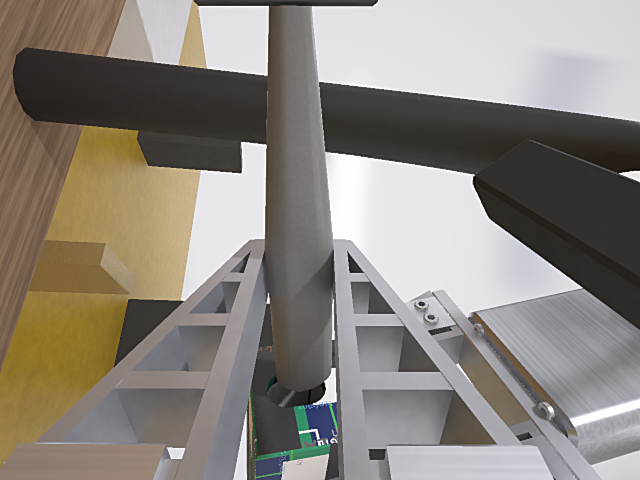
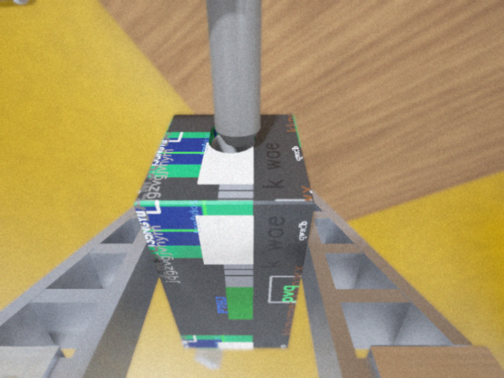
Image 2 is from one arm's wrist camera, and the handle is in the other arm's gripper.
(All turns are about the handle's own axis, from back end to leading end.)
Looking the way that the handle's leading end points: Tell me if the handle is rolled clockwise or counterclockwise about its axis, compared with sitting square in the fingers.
Counterclockwise

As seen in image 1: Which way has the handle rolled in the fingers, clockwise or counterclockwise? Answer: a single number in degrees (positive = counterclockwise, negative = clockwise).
19

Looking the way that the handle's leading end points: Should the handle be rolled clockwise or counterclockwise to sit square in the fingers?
Clockwise

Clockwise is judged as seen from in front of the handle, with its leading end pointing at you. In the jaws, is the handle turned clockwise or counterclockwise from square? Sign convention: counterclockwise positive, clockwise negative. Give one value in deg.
-19
